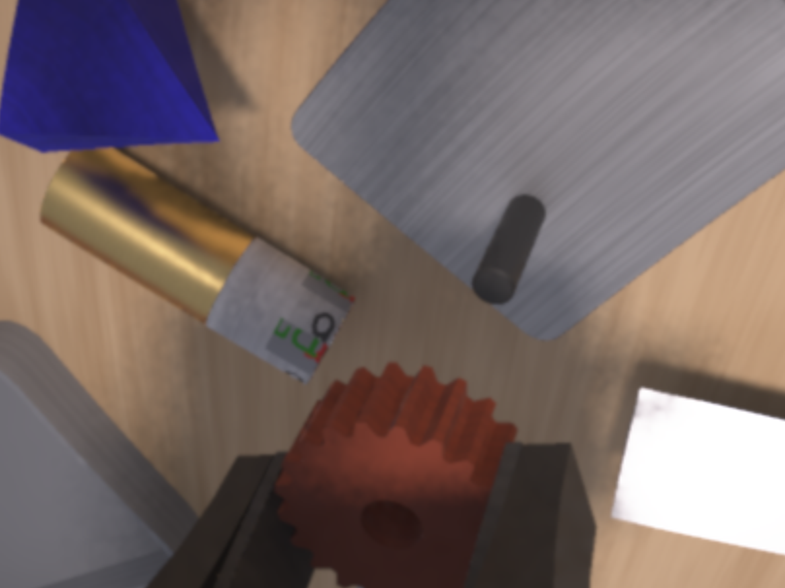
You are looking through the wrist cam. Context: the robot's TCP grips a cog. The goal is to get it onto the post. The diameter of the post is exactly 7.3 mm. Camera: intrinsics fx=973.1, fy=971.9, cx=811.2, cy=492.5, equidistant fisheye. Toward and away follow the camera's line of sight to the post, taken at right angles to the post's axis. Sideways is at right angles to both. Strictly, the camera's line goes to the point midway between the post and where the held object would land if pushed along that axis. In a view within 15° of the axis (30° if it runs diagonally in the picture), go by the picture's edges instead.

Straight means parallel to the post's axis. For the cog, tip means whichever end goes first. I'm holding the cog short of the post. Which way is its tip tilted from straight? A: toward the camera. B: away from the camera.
B
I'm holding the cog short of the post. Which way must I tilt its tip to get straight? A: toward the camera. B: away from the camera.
A
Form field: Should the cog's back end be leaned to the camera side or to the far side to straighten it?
The back end should be leaned 6.1° to the far side.
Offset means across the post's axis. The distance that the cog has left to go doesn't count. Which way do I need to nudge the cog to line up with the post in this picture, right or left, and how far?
Right, 0.8 mm
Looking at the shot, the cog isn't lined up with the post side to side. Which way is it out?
Left
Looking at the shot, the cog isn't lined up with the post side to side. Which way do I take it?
Right
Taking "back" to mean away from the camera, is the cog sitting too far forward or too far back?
too far forward
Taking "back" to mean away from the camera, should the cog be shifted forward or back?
back
